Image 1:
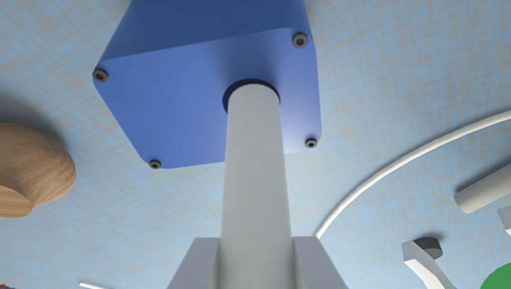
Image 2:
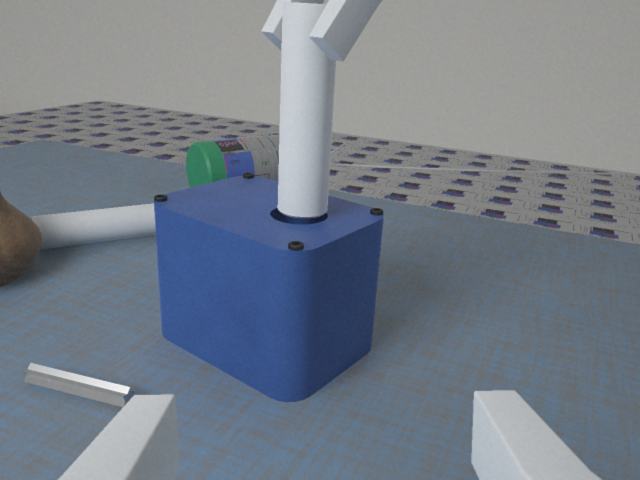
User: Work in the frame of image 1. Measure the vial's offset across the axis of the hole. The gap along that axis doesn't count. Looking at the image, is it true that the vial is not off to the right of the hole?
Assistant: No
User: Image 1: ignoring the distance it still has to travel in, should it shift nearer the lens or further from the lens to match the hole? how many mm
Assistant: further from the lens, 0.9 mm
